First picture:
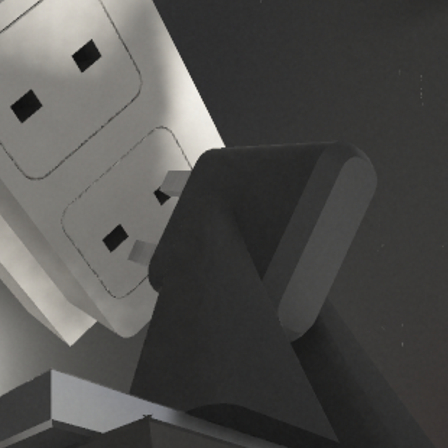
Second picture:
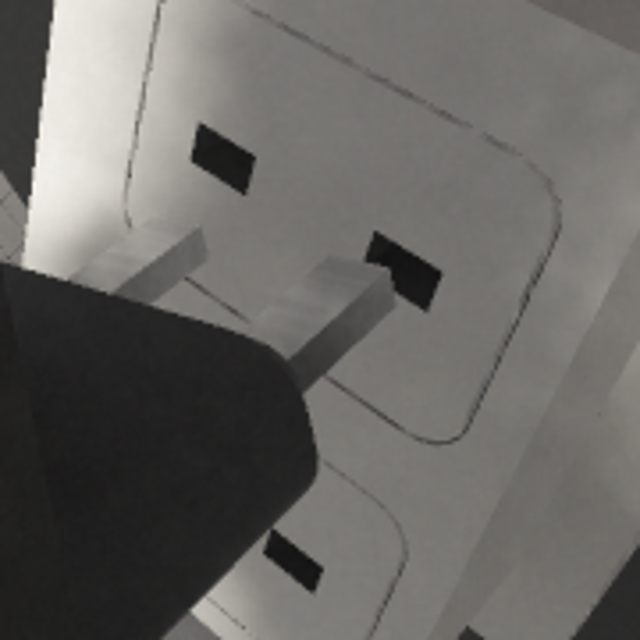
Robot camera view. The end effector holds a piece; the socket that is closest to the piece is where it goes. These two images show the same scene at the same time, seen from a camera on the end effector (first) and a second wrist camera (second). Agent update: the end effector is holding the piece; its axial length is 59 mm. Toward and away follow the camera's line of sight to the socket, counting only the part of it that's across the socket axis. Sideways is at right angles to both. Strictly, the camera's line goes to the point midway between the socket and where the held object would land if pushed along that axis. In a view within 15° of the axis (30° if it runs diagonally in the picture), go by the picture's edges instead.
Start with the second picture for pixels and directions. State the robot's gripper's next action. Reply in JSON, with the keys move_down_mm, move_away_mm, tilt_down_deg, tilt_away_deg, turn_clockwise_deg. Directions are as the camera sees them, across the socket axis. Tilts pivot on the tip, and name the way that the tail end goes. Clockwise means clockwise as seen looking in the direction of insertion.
{"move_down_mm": -1.1, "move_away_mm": -0.4, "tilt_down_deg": -2, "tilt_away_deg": -4, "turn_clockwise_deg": 25}
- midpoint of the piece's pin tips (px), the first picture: (152, 217)
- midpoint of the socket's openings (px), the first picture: (141, 214)
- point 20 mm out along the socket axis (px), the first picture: (183, 225)
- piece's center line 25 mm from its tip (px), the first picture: (207, 226)
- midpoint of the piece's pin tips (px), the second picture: (269, 254)
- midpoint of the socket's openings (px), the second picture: (307, 212)
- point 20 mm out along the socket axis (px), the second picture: (181, 303)
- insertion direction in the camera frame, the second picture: [0.69, -0.38, 0.62]
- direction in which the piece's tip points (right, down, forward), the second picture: [0.69, -0.44, 0.57]
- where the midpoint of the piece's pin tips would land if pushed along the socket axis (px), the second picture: (312, 223)
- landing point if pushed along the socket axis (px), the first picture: (137, 214)
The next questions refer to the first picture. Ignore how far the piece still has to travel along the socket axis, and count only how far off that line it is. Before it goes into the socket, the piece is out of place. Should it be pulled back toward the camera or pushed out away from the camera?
Pushed out
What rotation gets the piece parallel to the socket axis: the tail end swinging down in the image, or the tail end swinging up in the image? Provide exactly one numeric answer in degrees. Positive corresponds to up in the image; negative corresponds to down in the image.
-3
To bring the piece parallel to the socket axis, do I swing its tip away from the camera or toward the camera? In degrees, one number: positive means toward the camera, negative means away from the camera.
4
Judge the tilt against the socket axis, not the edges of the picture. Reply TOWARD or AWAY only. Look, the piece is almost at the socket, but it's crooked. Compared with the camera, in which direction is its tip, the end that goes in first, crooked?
AWAY
